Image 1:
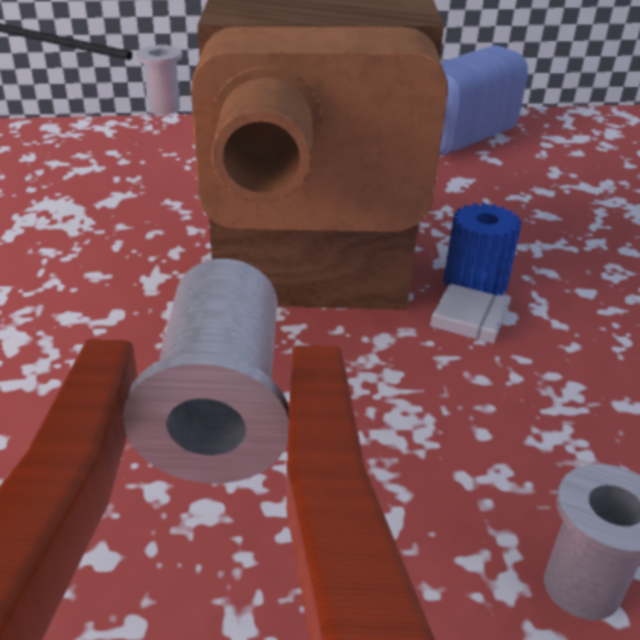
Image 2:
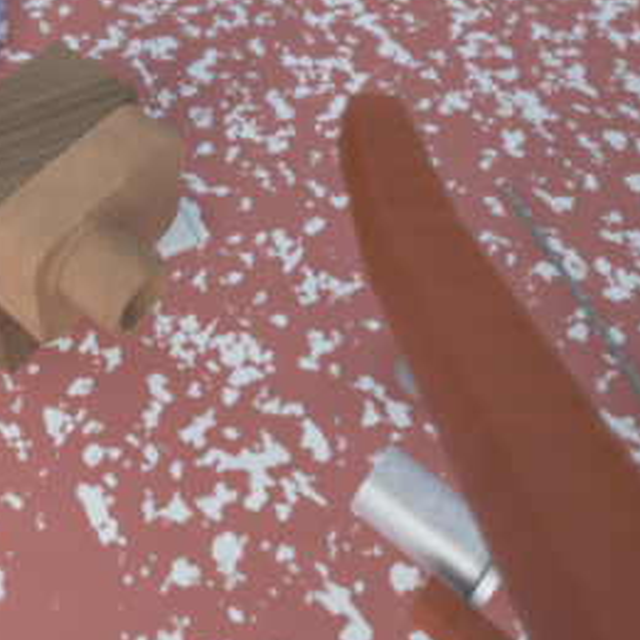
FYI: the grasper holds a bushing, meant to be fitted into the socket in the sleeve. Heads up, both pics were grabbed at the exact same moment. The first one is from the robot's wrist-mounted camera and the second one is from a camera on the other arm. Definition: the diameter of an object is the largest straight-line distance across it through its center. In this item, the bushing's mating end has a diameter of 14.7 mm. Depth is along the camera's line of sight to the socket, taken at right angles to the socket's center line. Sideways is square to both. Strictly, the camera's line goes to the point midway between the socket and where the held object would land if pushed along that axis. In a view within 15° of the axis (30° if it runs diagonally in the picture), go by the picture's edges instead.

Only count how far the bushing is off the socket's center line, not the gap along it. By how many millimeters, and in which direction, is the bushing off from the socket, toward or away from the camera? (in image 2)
6 mm toward the camera
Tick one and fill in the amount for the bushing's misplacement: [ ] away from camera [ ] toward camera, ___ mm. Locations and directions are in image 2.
Toward camera, 6 mm
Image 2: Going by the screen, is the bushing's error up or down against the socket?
The error is up on the screen.
